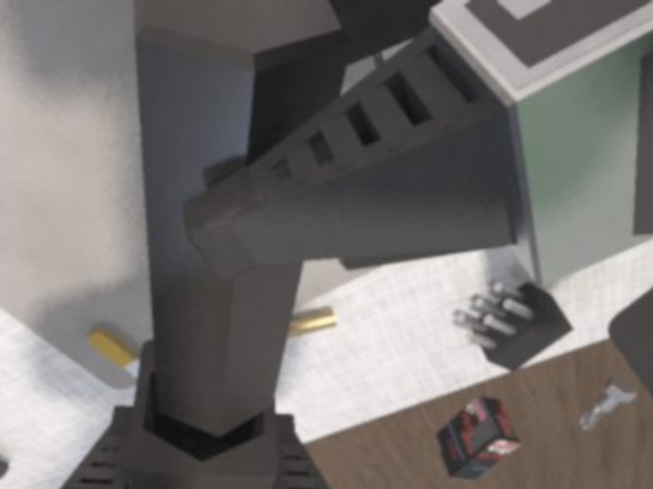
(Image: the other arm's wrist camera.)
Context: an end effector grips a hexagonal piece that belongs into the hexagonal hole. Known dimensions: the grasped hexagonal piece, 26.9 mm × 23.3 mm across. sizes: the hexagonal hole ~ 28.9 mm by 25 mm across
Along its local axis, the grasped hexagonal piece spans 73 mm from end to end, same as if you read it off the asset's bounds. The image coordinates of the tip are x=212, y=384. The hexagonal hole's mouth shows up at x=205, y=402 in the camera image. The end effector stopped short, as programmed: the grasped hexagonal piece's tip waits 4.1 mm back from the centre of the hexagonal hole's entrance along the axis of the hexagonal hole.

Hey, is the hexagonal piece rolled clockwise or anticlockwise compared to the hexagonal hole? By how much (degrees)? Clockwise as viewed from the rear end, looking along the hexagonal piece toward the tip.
anticlockwise, 7°
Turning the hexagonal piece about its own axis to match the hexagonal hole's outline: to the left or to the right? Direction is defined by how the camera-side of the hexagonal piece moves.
left
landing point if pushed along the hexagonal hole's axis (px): x=211, y=395
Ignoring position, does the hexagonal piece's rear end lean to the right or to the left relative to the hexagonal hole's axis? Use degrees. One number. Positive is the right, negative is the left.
0
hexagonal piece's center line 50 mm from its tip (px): x=226, y=179
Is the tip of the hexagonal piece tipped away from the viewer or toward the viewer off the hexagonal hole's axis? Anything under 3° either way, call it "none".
none
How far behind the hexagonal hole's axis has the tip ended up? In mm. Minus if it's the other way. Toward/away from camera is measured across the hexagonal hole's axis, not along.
2
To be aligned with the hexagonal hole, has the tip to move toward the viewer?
yes
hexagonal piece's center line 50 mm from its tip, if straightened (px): x=226, y=176
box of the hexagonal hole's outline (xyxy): [143, 353, 264, 458]
